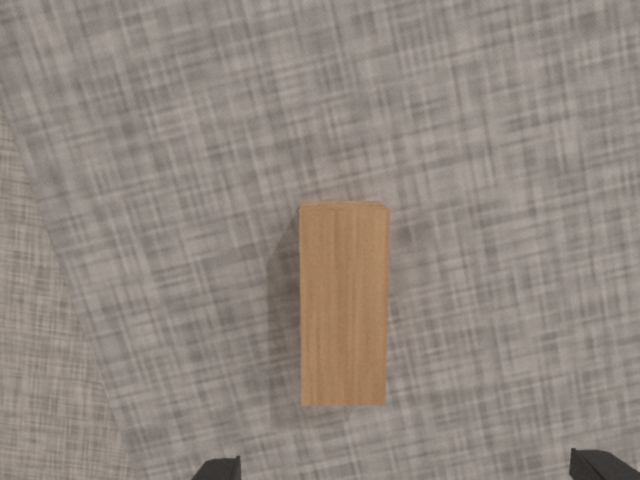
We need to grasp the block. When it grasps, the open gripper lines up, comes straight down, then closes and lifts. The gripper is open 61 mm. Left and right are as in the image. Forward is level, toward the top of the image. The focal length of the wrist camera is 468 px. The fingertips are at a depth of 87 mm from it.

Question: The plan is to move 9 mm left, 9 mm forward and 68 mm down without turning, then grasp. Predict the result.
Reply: It's held firmly, and lifts cleanly.

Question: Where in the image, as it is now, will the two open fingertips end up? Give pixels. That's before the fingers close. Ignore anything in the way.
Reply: (246, 303) and (434, 299)

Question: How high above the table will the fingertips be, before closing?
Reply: 8 mm
